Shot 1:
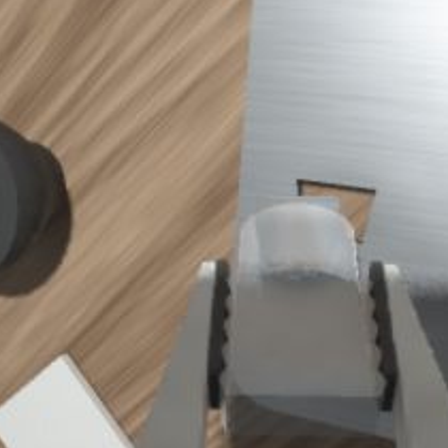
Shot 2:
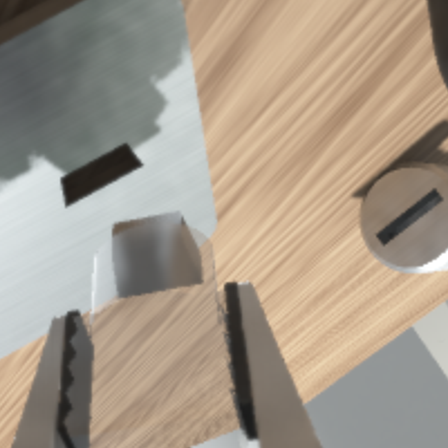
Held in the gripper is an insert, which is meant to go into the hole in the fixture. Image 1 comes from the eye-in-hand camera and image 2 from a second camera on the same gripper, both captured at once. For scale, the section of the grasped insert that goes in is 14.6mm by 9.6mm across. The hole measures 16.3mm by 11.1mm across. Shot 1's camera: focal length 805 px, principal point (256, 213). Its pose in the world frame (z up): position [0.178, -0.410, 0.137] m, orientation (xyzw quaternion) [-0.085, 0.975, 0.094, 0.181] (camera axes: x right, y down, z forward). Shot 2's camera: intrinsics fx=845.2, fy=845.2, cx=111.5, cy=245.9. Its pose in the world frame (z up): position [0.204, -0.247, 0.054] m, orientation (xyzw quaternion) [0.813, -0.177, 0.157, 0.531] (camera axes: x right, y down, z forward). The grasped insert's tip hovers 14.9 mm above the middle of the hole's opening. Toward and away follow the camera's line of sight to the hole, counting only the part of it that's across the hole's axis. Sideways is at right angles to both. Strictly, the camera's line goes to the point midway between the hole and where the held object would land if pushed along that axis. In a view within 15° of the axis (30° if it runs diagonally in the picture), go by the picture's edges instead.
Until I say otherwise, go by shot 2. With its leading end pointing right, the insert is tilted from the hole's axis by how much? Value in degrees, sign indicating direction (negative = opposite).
+18
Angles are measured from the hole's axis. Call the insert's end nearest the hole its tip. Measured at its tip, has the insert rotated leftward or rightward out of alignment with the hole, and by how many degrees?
Rightward, 18°
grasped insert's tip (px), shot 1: (296, 215)
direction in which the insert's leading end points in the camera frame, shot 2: [0.02, -0.65, 0.76]
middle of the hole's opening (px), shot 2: (99, 174)
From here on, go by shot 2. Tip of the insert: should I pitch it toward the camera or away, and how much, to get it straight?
Toward, 32°
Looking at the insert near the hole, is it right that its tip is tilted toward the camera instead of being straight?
No
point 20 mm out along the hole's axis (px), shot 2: (151, 267)
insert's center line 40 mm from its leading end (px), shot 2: (157, 427)
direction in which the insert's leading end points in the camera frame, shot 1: [0.02, -0.65, 0.76]
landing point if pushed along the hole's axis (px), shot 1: (320, 204)
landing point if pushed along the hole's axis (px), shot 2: (113, 169)
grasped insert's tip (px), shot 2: (152, 237)
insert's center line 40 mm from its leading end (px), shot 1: (301, 397)
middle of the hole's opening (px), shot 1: (333, 211)
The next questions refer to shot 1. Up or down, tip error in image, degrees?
Up 36°
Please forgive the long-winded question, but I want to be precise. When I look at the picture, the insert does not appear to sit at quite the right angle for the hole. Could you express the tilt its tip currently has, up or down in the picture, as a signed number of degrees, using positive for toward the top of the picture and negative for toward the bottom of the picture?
+36°
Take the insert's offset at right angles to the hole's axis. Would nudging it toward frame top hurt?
Yes
